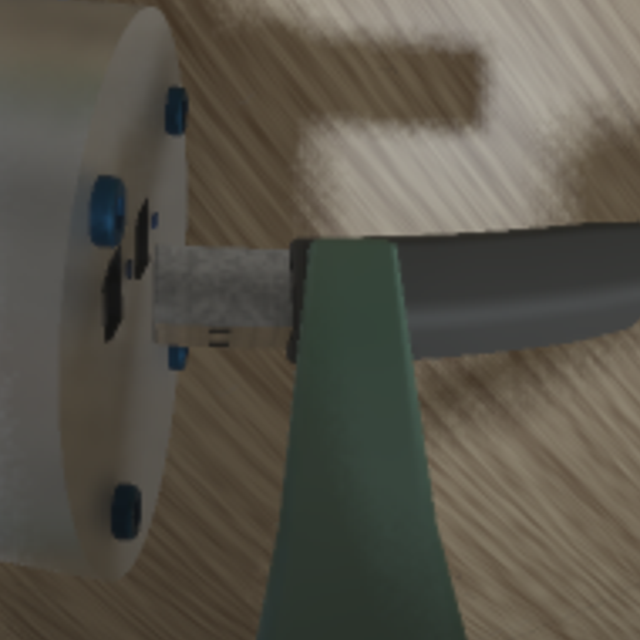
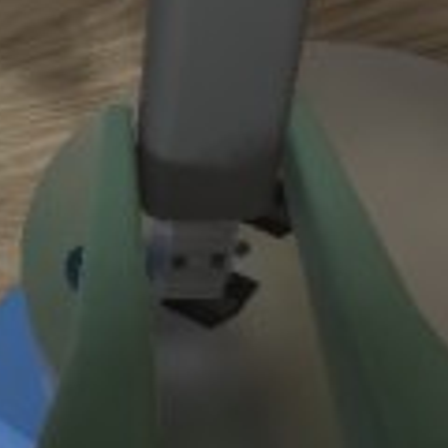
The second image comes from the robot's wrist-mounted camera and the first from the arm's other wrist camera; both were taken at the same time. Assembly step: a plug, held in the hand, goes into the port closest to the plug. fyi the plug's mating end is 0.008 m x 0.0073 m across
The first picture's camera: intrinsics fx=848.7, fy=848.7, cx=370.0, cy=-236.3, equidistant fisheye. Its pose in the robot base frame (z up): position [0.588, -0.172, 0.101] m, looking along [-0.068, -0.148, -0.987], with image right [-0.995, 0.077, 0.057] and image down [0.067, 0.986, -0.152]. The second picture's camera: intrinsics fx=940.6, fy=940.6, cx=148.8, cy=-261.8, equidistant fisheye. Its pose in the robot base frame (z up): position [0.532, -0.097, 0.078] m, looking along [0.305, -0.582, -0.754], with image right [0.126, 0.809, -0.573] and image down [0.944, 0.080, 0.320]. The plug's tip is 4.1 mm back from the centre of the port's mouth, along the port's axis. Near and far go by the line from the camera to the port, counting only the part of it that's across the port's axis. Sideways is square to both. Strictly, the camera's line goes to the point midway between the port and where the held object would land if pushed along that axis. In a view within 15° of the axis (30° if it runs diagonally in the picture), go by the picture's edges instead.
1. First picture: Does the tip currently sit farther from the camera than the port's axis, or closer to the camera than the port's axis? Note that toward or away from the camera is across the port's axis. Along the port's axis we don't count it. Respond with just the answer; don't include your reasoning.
Closer
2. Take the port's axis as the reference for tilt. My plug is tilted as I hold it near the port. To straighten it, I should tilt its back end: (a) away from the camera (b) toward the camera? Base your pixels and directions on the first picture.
b
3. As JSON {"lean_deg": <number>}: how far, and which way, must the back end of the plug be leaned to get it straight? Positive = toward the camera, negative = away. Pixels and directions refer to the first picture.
{"lean_deg": 8}
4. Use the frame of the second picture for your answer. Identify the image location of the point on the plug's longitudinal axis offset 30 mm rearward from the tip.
(223, 23)
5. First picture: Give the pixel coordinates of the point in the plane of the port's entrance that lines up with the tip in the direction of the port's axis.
(108, 292)
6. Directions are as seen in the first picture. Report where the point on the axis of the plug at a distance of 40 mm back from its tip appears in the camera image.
(578, 284)
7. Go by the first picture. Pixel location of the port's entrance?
(112, 297)
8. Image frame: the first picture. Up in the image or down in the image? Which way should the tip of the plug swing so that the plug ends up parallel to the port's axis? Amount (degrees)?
Up, 3°
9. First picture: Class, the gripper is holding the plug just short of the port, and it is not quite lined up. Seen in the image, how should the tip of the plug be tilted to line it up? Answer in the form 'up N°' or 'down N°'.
up 3°
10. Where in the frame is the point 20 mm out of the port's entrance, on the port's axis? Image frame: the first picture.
(334, 315)
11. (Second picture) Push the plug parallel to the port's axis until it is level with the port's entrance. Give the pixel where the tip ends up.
(188, 295)
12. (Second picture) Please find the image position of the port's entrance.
(206, 291)
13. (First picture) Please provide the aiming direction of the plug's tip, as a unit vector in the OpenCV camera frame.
[-0.98, -0.09, -0.19]
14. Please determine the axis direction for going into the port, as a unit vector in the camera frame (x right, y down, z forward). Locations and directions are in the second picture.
[0.03, 0.93, 0.37]
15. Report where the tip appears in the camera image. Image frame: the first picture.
(154, 297)
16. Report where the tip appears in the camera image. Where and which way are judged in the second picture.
(188, 272)
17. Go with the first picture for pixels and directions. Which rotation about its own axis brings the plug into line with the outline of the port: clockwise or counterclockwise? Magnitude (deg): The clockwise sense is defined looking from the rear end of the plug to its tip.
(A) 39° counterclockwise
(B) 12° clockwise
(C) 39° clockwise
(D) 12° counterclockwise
C
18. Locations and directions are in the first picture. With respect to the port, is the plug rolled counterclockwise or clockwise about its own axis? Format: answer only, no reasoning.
Counterclockwise
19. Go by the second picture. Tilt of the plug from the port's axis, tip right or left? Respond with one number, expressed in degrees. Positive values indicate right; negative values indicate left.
-6
